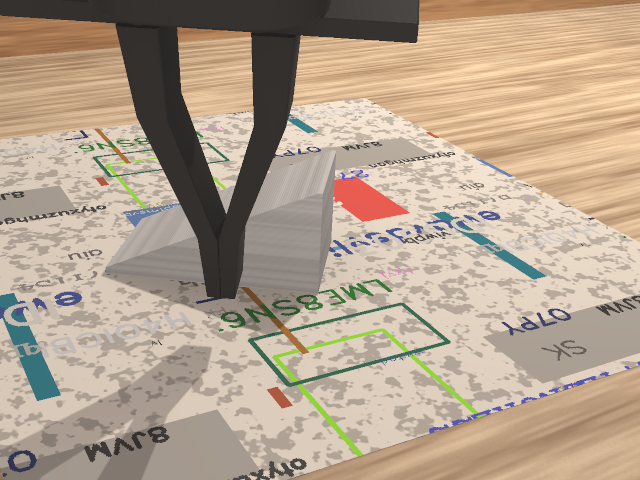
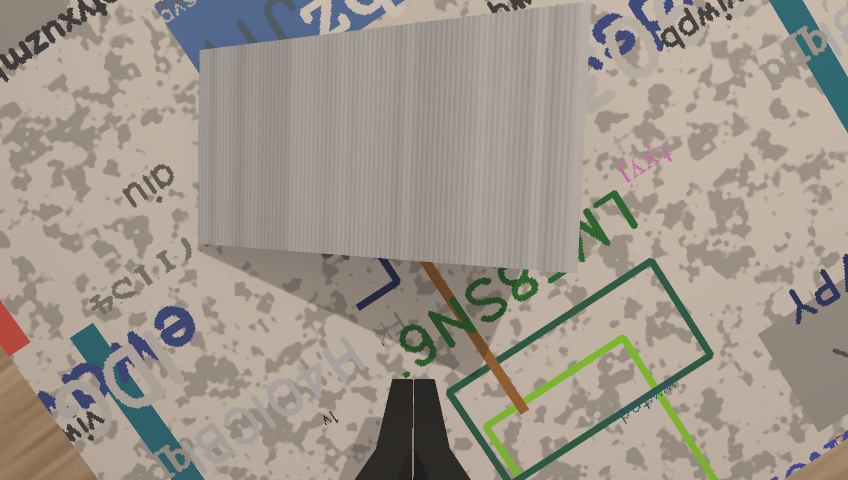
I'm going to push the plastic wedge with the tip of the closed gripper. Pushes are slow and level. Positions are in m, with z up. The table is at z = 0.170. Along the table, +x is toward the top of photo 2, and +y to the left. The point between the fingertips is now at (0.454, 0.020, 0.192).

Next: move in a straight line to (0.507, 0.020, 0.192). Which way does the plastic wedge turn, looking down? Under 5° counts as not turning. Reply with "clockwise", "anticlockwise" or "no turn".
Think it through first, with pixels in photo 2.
The push goes from (413, 410) to (415, 191).
In photo 2, it goes mostly up.
The center of mass is at (416, 150).
The push's line passes through the center of mass.
Pushing up, through the center of mass, slides it with almost no turn.
Answer: no turn

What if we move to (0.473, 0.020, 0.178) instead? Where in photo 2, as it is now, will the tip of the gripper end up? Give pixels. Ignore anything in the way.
(413, 319)
